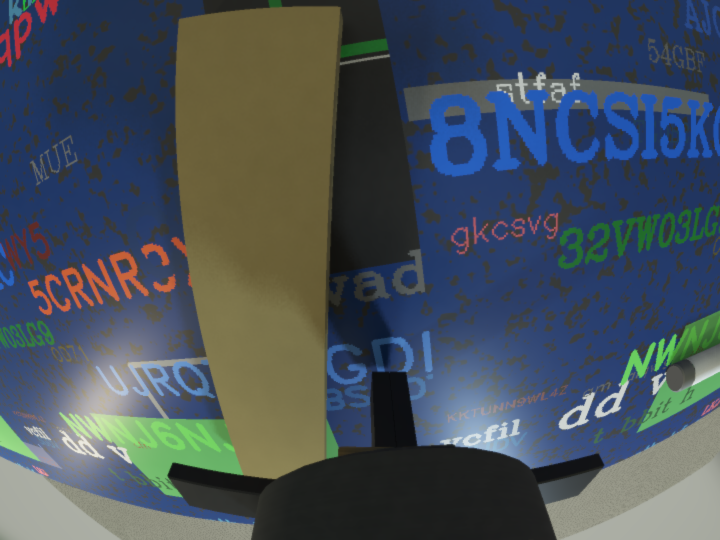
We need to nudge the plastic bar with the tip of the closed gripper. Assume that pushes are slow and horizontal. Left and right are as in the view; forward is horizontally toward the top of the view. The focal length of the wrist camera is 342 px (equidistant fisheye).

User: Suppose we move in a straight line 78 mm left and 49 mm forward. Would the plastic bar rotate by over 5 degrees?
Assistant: No.

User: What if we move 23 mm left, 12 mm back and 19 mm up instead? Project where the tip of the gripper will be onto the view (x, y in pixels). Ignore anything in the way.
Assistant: [328, 438]

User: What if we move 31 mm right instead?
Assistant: [462, 379]
